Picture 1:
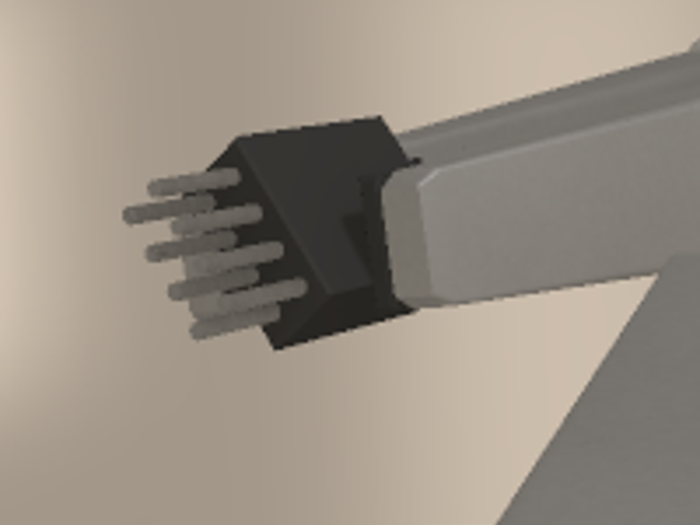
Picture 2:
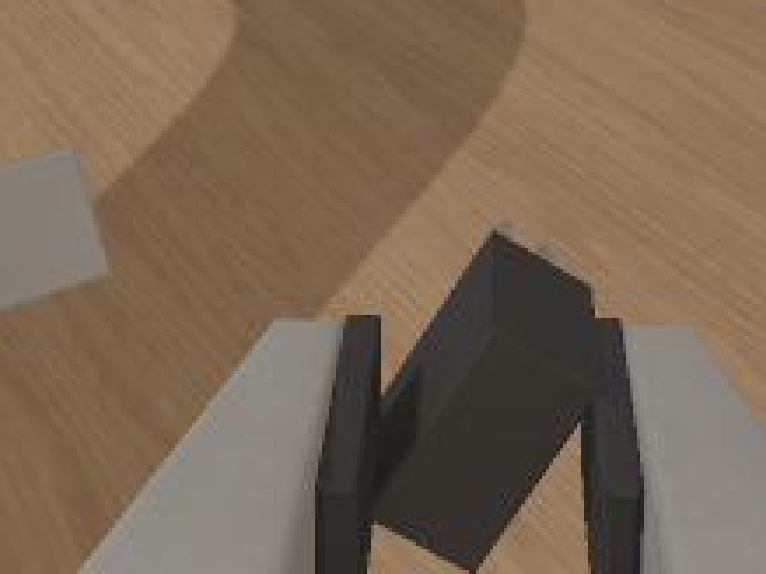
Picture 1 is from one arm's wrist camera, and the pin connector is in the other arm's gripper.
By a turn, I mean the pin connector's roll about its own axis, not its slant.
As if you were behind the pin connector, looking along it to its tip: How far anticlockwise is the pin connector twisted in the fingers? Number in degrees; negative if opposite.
-31

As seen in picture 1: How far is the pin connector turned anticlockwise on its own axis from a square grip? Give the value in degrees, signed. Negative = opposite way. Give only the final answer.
31

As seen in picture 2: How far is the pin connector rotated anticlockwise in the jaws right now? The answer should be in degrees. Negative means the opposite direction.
-31

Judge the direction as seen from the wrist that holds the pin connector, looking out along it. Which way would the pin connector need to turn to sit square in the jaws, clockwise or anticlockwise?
anticlockwise
